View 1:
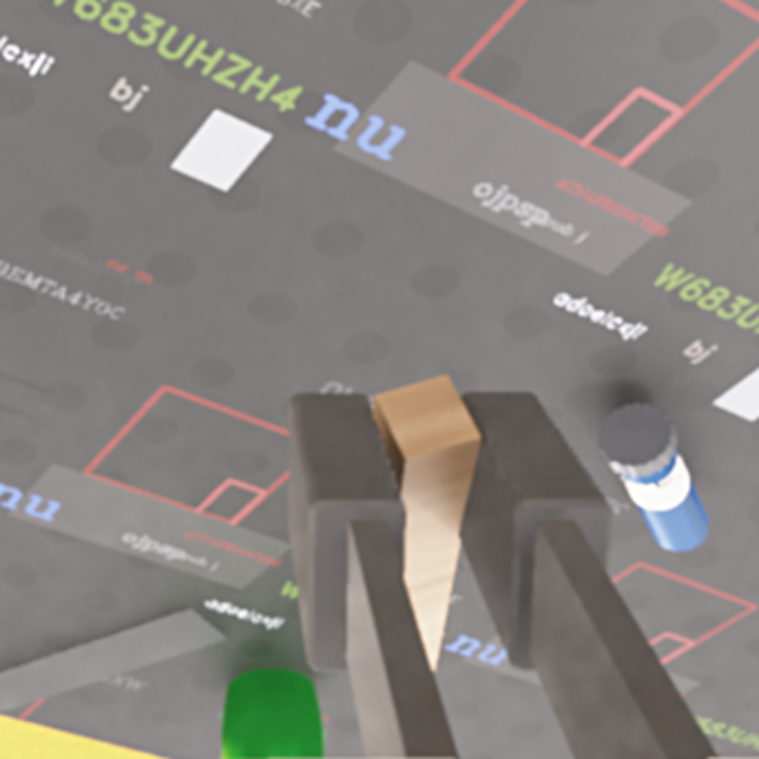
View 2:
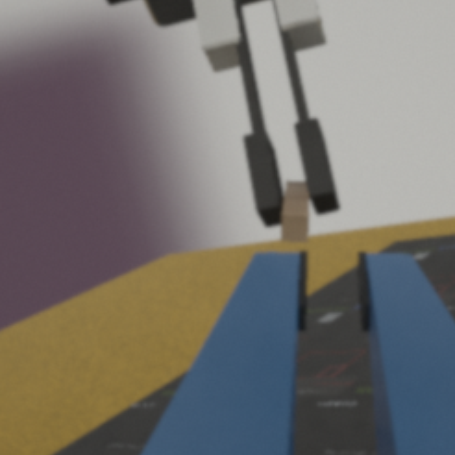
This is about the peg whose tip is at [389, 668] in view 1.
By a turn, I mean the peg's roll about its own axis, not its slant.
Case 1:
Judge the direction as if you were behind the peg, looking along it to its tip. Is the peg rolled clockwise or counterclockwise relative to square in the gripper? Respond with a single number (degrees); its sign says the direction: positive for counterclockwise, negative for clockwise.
18

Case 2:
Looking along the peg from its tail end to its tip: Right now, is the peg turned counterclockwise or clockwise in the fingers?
Counterclockwise

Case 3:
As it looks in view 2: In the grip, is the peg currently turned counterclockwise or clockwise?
Clockwise
